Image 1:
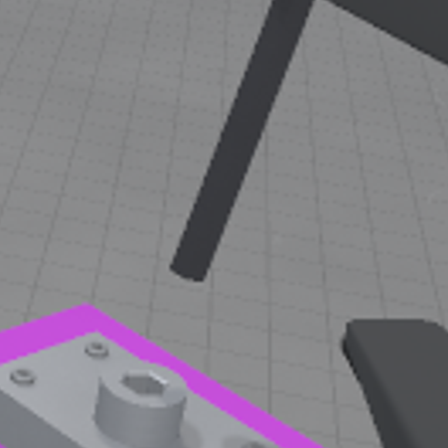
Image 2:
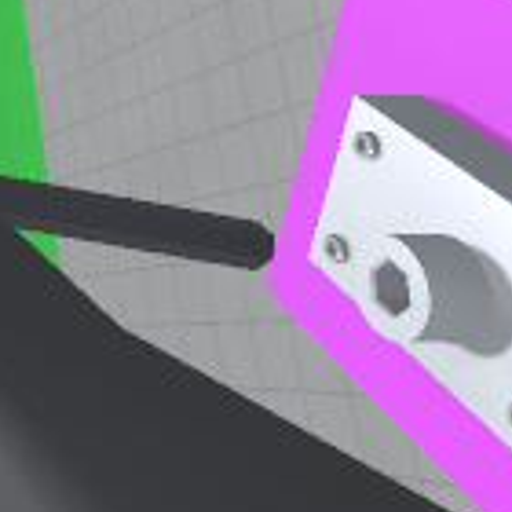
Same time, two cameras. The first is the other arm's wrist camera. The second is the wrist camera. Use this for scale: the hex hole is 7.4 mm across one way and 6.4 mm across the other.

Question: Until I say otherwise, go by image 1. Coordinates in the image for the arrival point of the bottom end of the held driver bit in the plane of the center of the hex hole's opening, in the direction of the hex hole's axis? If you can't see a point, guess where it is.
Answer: [167, 371]

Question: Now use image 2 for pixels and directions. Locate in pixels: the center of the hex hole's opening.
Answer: [389, 287]

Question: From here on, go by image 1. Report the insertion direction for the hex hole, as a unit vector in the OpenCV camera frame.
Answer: [-0.10, 0.90, 0.42]

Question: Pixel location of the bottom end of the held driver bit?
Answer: [187, 274]

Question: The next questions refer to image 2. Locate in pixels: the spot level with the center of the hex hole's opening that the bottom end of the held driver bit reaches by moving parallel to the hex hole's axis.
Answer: [398, 247]

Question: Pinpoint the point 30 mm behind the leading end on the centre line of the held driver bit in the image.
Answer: [51, 209]

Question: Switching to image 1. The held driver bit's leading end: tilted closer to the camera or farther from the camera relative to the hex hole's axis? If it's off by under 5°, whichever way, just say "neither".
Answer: Closer

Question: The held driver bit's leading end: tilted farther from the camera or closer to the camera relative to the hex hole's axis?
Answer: Closer

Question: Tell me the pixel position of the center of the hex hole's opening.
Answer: [144, 382]

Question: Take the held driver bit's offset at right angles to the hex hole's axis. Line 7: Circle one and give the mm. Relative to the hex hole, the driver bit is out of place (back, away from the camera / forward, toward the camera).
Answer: Back, away from the camera, 5.2 mm

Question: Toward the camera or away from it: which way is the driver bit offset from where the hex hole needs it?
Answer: Away

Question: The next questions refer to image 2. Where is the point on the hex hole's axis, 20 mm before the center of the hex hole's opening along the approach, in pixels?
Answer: [239, 286]

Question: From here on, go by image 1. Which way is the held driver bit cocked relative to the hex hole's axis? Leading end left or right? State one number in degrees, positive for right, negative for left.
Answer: -9.2

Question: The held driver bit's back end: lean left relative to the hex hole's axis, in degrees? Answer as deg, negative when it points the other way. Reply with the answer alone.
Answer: -9.2

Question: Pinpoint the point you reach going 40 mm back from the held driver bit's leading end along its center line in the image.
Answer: [277, 41]

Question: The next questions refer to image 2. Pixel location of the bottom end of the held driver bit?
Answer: [259, 246]

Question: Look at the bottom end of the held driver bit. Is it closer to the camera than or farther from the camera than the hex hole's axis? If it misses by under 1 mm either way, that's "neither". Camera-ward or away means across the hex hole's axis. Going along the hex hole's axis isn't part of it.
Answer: Closer

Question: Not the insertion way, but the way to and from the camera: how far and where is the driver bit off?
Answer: 3.1 mm too close to the camera

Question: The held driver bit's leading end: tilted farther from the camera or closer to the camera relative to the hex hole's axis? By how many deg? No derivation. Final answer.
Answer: Farther, 9.1°

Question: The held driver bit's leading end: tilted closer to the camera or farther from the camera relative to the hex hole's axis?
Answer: Farther
